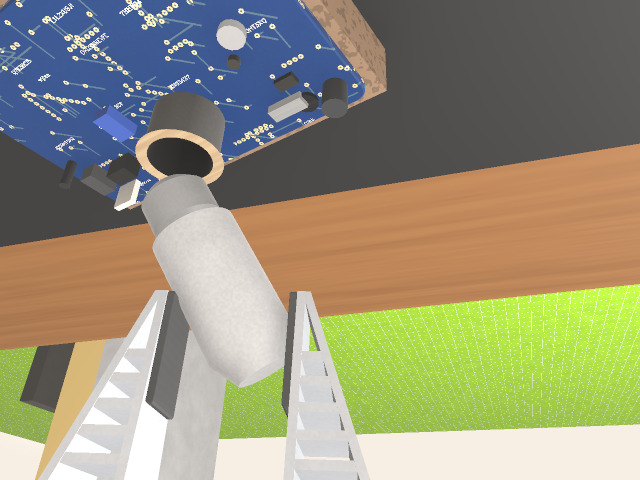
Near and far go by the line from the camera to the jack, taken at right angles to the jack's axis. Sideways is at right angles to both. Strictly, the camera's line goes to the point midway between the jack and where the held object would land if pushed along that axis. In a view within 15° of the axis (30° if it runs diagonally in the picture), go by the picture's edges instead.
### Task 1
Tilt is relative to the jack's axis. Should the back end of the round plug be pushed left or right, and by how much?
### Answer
Left, 33°
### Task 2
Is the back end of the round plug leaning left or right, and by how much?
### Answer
Right, 33°
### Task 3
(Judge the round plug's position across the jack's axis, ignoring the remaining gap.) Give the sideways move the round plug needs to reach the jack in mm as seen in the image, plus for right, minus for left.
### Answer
+0.7 mm
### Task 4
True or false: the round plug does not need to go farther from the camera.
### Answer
False
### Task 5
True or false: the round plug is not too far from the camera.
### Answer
True
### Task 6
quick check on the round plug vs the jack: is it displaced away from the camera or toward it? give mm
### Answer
toward the camera, 1.3 mm
